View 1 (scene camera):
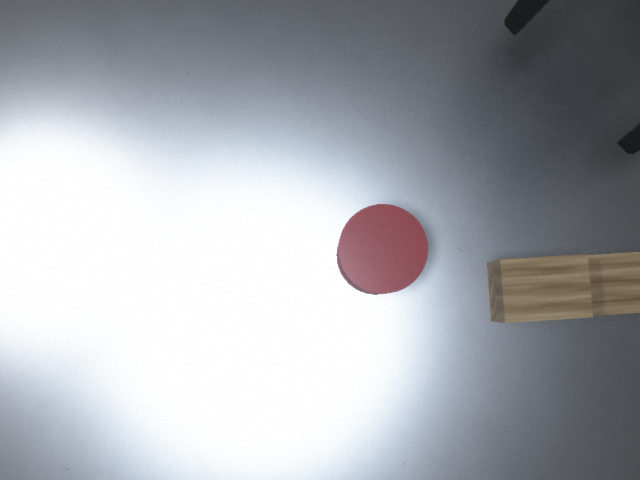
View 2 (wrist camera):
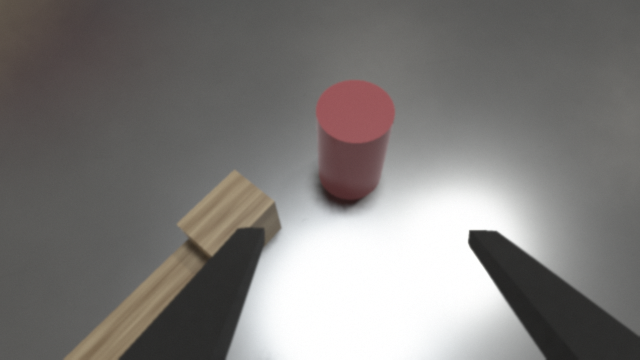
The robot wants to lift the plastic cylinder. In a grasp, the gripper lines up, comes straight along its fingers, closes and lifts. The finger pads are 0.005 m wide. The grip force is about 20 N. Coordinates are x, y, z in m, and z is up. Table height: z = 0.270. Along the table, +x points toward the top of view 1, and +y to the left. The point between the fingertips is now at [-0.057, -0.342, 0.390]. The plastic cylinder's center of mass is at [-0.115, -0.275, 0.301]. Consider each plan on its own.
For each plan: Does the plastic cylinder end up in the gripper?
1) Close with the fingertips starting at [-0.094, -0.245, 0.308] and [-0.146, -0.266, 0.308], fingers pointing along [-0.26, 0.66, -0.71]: Yes.
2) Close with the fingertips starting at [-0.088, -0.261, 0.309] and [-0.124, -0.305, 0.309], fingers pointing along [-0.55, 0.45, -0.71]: No.
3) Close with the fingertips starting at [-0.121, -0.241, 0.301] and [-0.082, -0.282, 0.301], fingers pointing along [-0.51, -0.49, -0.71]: No.
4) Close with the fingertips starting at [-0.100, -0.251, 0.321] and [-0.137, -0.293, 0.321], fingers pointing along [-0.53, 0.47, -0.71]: Yes.
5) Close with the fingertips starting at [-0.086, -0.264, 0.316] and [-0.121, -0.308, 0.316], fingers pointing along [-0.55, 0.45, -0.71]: No.
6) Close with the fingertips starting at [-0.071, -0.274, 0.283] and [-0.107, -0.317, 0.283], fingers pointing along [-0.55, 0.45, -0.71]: No.
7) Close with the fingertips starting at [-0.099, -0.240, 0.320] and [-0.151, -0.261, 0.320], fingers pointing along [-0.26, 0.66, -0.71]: No.
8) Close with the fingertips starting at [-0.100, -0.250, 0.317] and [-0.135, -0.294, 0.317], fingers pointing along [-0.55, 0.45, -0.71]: Yes.
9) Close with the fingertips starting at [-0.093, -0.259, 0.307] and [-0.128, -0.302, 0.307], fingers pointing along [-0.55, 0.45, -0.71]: Yes.
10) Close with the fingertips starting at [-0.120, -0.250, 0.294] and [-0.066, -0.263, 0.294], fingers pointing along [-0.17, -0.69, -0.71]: No.
